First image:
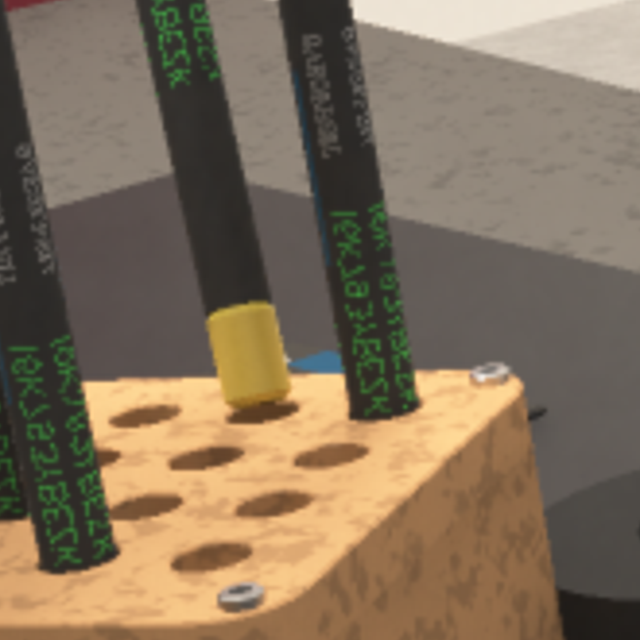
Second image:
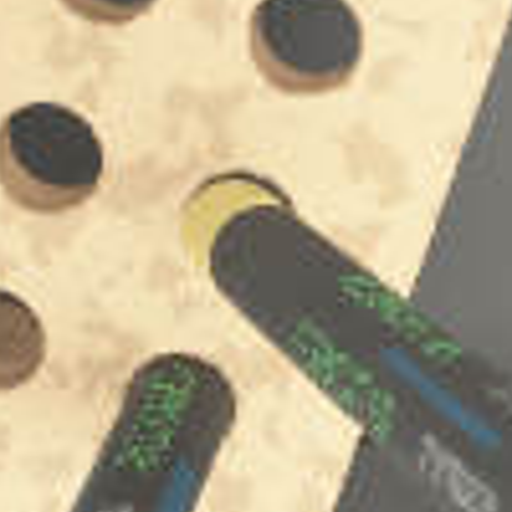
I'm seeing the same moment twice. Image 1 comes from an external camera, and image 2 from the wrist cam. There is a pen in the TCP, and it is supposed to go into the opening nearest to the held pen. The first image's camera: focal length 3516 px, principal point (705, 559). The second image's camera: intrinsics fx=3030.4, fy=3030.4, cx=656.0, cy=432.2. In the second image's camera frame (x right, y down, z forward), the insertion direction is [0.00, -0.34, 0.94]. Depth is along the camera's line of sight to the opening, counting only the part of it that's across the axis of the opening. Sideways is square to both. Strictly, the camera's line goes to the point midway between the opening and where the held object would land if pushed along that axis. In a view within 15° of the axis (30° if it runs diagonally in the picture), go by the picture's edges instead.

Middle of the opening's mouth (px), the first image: (263, 411)
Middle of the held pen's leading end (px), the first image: (260, 403)
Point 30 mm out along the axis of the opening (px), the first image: (221, 184)
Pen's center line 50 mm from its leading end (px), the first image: (174, 20)
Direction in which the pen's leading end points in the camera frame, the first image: [0.22, 0.98, 0.00]
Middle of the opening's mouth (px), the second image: (240, 227)
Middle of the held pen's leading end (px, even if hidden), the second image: (230, 230)
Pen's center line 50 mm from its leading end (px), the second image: (386, 364)
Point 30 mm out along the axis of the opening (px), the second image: (188, 338)
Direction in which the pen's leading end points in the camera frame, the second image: [-0.34, -0.24, 0.91]
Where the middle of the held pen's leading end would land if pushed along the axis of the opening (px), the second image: (232, 226)
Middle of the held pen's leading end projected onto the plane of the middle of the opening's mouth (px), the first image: (261, 413)
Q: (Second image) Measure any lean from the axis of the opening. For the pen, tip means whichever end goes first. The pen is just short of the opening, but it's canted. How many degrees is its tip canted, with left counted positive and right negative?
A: +15.5°
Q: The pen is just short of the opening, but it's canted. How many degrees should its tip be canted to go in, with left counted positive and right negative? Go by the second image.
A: -15.5°
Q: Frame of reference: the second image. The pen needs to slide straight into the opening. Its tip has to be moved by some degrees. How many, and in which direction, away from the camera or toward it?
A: 13.4 degrees, toward the camera.
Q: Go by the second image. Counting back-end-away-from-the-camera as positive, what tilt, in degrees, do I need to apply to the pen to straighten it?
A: 13.4 degrees
